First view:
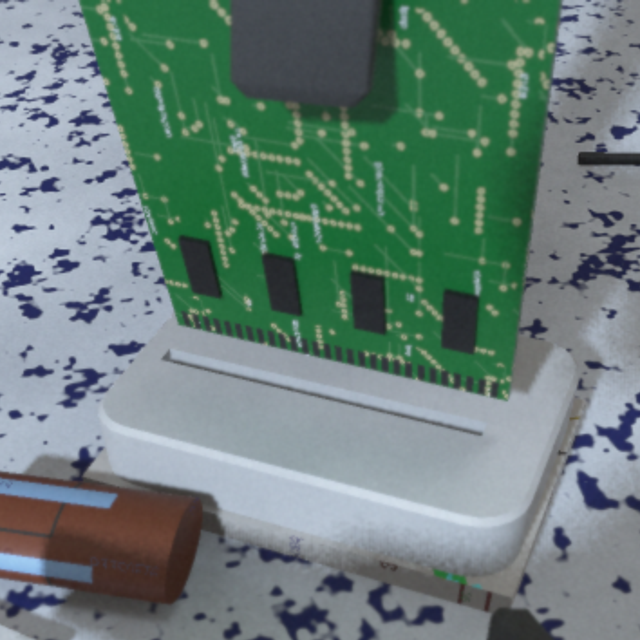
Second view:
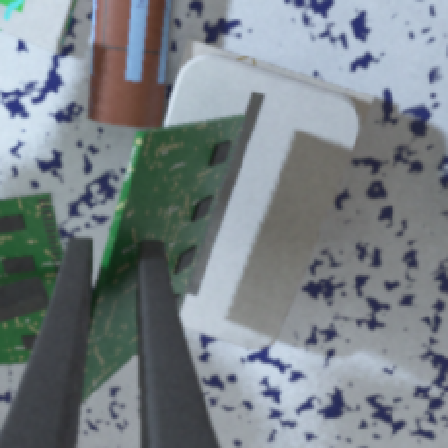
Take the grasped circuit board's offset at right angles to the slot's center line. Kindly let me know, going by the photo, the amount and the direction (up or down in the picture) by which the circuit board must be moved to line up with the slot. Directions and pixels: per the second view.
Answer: Up, 4 mm
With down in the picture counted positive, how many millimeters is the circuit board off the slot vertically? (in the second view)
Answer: 4 mm
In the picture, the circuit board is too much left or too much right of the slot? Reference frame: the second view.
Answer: Too much left
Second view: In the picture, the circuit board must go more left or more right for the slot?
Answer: More right
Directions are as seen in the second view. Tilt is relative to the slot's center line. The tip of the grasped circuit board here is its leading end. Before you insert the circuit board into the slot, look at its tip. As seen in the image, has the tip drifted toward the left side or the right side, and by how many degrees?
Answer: The right side, 13 degrees
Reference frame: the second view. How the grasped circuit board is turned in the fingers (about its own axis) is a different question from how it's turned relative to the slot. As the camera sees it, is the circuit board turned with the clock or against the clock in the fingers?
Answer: with
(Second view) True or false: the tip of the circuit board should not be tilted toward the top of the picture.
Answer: False
